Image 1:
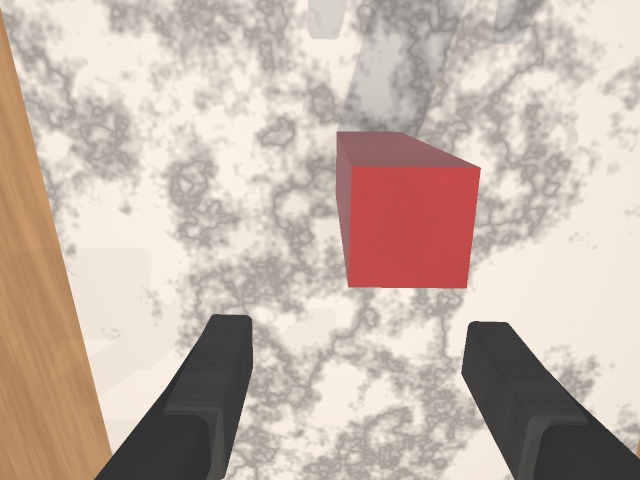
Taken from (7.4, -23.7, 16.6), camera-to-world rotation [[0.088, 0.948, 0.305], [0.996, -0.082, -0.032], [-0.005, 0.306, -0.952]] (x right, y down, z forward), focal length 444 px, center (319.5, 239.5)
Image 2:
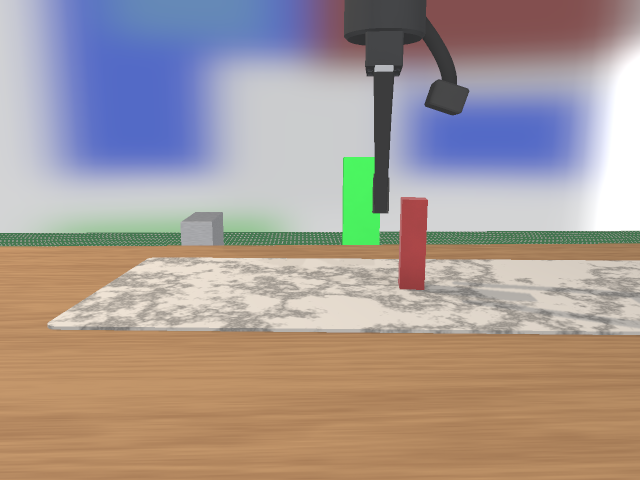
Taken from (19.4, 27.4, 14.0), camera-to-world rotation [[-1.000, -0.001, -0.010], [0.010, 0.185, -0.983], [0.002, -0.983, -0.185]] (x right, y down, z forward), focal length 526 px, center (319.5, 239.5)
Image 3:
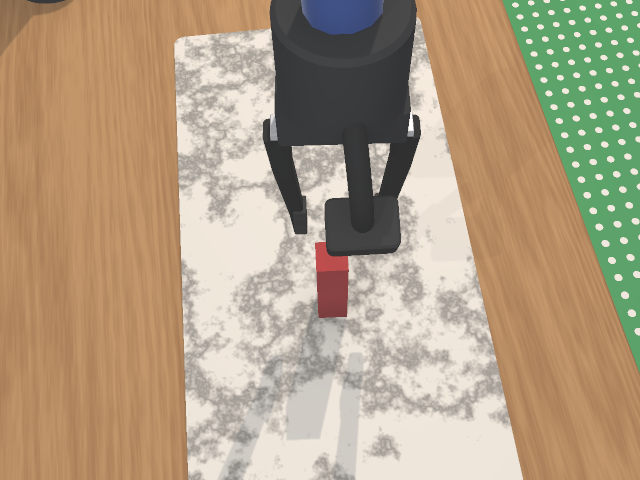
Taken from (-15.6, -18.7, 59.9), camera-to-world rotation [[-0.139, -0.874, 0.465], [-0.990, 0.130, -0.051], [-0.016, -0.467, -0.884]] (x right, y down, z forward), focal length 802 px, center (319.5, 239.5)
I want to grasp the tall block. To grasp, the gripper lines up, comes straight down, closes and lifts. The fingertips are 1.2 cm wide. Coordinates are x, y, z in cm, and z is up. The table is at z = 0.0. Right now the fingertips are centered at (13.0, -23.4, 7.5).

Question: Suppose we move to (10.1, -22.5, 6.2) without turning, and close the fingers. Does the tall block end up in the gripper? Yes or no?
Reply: Yes

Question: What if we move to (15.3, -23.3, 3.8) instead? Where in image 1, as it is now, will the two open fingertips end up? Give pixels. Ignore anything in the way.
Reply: (280, 343) and (429, 347)

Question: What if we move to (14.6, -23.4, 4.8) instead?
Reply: (271, 343) and (433, 347)

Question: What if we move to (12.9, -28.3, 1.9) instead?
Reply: (139, 267) and (277, 270)

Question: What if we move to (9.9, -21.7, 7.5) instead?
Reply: (313, 205) and (546, 212)

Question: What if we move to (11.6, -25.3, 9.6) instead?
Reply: (119, 342) and (392, 349)
